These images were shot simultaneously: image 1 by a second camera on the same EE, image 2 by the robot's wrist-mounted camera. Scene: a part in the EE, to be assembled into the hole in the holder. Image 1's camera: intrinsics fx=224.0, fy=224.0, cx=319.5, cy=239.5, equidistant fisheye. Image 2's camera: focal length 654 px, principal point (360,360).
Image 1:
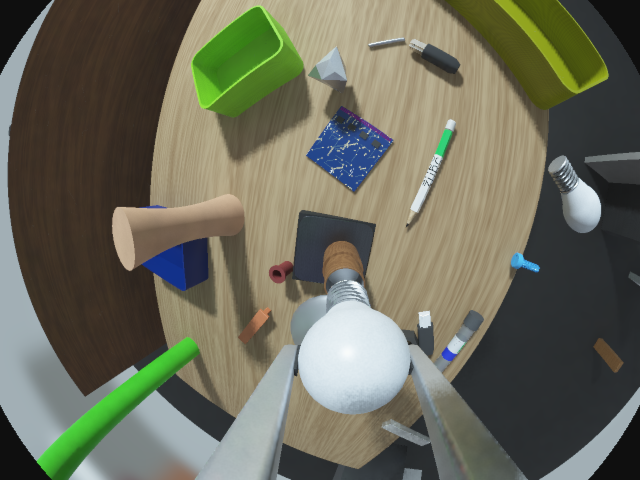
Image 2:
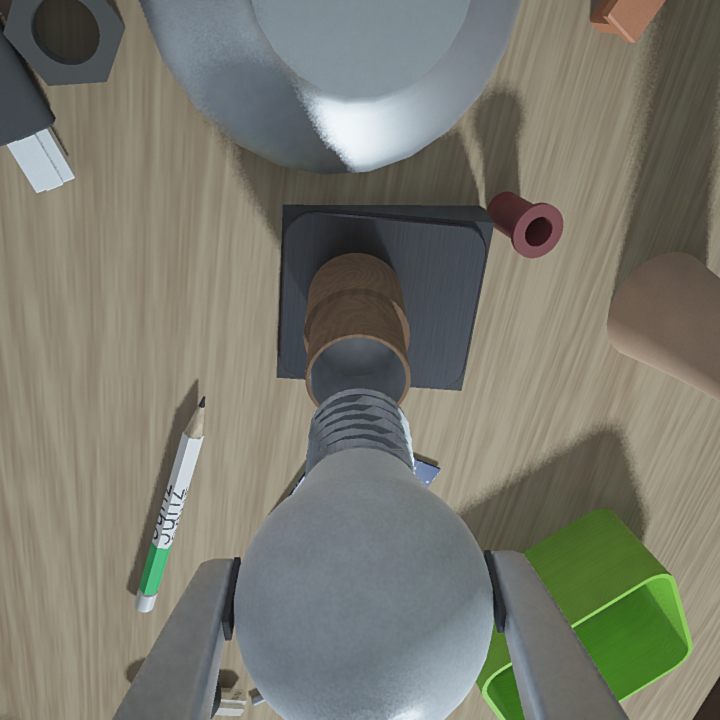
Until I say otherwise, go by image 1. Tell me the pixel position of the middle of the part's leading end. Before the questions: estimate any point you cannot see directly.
(346,297)
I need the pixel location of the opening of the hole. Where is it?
(344,286)
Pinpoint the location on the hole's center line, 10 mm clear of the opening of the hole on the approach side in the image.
(345,292)
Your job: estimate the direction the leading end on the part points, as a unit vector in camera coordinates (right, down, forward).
[0.05, -0.27, 0.96]
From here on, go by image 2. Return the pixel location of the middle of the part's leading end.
(359,428)
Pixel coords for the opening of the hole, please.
(357,380)
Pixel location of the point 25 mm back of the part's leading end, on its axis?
(360,492)
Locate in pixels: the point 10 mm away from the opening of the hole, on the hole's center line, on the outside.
(358,399)
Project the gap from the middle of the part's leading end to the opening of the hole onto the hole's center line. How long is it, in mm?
20.1 mm
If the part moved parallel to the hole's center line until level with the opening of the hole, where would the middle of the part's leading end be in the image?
(358,387)
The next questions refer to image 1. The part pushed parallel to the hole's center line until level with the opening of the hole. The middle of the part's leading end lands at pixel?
(345,283)
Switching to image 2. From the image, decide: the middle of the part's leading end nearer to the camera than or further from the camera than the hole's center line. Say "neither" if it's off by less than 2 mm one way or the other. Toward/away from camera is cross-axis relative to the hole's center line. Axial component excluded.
further
